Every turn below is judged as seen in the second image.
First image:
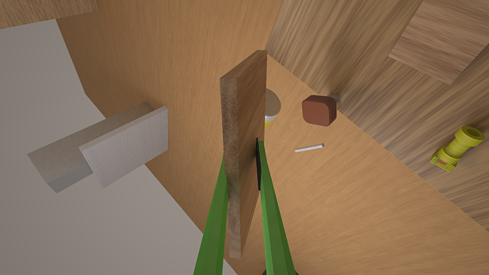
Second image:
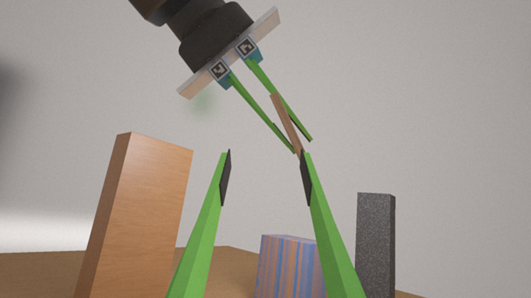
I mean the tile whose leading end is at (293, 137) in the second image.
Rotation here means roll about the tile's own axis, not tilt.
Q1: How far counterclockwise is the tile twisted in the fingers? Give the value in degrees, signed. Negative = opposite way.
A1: -14
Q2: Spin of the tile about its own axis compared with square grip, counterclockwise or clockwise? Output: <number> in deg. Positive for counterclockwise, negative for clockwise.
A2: -14
